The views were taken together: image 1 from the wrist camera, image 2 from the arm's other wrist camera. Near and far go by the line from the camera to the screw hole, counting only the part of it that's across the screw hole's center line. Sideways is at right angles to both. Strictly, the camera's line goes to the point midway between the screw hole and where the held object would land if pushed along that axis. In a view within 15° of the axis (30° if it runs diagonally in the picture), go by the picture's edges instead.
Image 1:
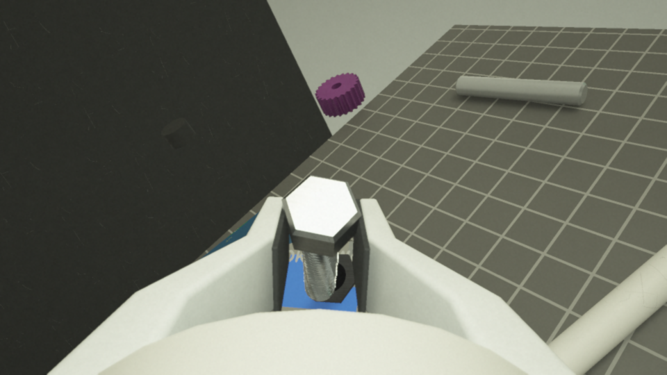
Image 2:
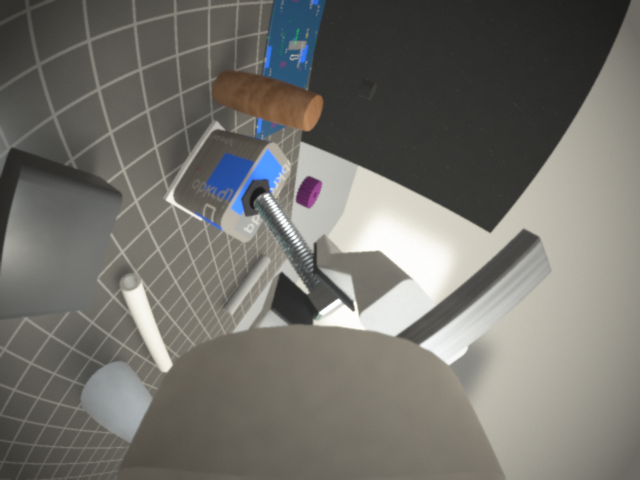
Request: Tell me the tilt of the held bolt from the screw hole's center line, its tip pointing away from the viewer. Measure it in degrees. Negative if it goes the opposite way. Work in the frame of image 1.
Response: 22

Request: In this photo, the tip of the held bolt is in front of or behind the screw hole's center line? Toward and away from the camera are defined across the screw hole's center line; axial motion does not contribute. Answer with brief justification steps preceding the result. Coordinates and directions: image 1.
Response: Image 1: tip at (319, 287), screw hole at (331, 277)
Image 2: tip at (263, 200), screw hole at (257, 198)
Let g be the gap along the axis, d the offset away from image 1's camera, and s the offset downward in image 1
s ≈ 6.2 mm
In image 1 it looks 1.0 mm out along the axis: 0.55 g + 0.84 d - 0.03 s = 1.0
In image 2 it looks 3.2 mm out along the axis: 0.79 g + 0.41 d - 0.45 s = 3.2
Solving: g = 10.4 mm, d = -5.4 mm
Answer: in front

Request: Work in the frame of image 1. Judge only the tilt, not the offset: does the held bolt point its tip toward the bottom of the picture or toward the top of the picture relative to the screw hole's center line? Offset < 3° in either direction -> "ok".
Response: down
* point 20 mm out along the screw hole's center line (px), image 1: (309, 258)
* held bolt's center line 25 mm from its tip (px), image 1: (320, 263)
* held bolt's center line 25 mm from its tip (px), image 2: (288, 237)
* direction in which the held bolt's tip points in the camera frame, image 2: [-0.55, -0.76, 0.34]
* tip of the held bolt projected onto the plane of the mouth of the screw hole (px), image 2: (249, 194)
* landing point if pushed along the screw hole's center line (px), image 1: (331, 295)
